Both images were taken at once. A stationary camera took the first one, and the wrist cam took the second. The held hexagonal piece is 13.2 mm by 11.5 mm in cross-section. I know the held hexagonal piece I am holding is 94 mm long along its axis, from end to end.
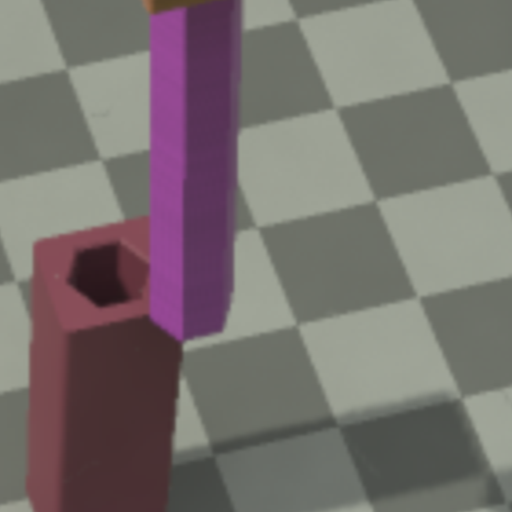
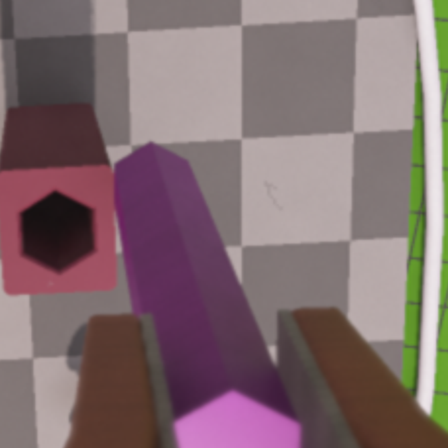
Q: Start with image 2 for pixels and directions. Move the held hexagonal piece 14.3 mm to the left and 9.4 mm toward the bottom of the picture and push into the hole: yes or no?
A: No. Swing the held hexagonal piece's back end 3 degrees toward the top of the picture, pivoting on its tip. Then make that move, and push it straight in.
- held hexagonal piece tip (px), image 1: [191, 308]
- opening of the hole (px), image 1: [110, 272]
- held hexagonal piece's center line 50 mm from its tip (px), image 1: [195, 92]
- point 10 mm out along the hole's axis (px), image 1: [112, 233]
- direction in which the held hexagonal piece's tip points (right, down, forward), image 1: [0.07, 0.50, 0.87]
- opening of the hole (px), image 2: [57, 231]
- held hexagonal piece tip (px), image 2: [151, 182]
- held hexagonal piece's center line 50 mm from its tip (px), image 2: [181, 290]
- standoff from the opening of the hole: 6.5 mm
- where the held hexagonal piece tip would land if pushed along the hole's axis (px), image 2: [147, 174]
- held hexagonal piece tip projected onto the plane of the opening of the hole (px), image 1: [189, 333]
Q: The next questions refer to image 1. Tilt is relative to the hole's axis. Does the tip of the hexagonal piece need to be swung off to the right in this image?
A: No.
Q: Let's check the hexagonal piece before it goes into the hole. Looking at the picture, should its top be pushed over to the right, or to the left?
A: Right
